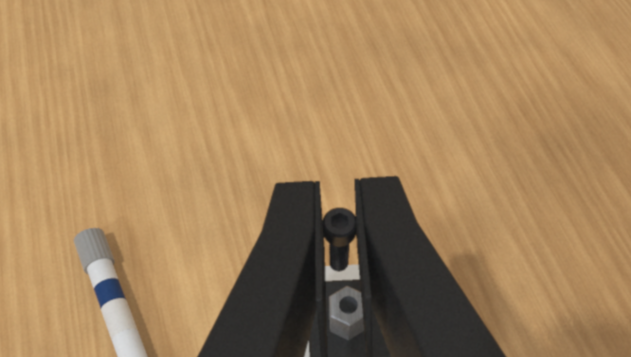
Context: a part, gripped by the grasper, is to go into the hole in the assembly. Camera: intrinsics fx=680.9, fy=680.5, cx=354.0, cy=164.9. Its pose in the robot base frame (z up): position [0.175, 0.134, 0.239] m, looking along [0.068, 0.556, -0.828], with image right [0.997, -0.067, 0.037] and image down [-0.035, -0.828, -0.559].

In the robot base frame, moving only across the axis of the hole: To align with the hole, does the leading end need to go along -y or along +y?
-y
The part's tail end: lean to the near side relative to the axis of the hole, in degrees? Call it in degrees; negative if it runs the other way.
1
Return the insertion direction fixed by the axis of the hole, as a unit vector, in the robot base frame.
[0.00, 0.00, -1.00]
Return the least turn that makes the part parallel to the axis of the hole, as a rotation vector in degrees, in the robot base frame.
[-1, 1, 0]
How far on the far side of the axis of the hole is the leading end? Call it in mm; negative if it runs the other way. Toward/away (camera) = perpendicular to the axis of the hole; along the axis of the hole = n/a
0.4
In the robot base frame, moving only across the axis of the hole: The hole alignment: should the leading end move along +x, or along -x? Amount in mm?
+x, 3.1 mm
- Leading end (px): [338, 263]
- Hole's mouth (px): [348, 304]
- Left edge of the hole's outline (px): [338, 304]
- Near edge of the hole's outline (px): [347, 313]
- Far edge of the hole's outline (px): [348, 296]
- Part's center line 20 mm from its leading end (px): [339, 224]
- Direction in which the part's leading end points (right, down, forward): [-0.03, 0.55, 0.83]
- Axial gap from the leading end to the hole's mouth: 25.6 mm
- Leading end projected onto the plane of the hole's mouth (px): [337, 303]
